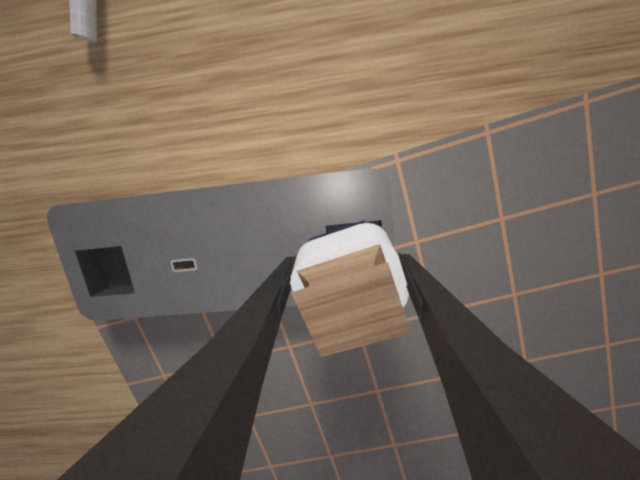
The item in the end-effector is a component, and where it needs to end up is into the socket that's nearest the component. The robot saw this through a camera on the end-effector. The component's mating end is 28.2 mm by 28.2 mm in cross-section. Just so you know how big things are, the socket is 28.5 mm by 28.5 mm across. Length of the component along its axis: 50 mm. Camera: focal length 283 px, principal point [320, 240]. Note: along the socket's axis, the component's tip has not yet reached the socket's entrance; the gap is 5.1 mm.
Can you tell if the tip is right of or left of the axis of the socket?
left
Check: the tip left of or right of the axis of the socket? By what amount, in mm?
left, 5 mm
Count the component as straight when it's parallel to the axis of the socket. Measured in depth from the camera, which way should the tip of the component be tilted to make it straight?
Away from the camera
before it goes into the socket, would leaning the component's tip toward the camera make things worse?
yes
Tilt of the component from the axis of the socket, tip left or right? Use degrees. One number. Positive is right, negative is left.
-1
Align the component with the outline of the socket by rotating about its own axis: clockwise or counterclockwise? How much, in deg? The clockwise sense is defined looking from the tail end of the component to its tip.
clockwise, 14°
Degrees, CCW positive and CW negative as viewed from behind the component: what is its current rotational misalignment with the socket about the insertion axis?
14°
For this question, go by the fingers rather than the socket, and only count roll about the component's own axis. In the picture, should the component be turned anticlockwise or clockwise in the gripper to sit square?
clockwise
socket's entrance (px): [355, 249]
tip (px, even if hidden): [345, 253]
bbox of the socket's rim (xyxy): [325, 219, 384, 277]
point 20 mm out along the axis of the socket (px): [357, 261]
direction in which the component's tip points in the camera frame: [0.04, -0.36, 0.93]
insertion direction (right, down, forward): [0.07, -0.25, 0.97]
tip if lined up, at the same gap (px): [356, 252]
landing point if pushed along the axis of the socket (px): [345, 250]
